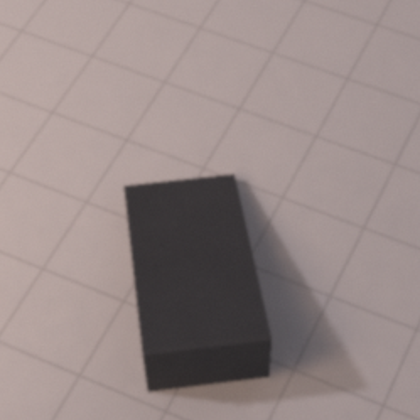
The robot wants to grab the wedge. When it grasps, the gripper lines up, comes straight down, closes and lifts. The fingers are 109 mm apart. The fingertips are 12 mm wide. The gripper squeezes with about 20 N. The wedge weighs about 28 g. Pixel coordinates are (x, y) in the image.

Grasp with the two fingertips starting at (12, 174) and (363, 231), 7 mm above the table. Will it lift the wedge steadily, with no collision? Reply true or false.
false
